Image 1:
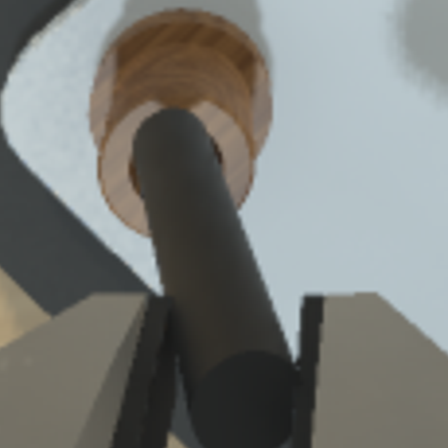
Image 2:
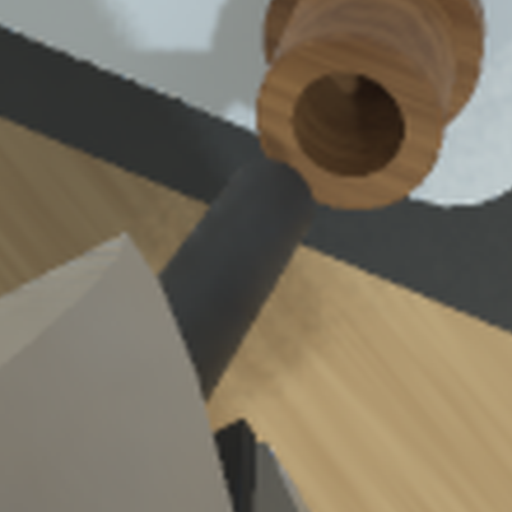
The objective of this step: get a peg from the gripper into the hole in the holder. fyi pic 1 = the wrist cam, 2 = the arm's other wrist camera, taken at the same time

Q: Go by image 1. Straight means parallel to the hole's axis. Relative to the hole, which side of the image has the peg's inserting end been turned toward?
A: Left
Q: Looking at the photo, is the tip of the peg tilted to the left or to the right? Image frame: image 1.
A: To the left.
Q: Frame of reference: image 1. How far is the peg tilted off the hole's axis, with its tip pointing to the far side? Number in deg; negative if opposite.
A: 1
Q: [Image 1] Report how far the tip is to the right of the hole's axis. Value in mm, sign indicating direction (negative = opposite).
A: -1
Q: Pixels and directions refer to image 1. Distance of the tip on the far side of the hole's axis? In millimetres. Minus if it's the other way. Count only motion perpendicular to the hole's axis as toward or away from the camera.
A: -5
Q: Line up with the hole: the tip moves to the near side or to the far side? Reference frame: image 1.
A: Far side
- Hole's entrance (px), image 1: [176, 168]
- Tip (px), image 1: [170, 144]
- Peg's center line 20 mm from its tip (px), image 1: [205, 262]
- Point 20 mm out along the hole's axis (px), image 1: [166, 285]
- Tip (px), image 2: [270, 203]
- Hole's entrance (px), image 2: [347, 125]
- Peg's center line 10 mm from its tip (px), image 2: [227, 267]
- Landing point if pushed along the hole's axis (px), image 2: [289, 152]
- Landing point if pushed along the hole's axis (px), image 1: [173, 112]
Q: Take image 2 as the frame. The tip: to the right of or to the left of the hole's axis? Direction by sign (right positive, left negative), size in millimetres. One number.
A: -3
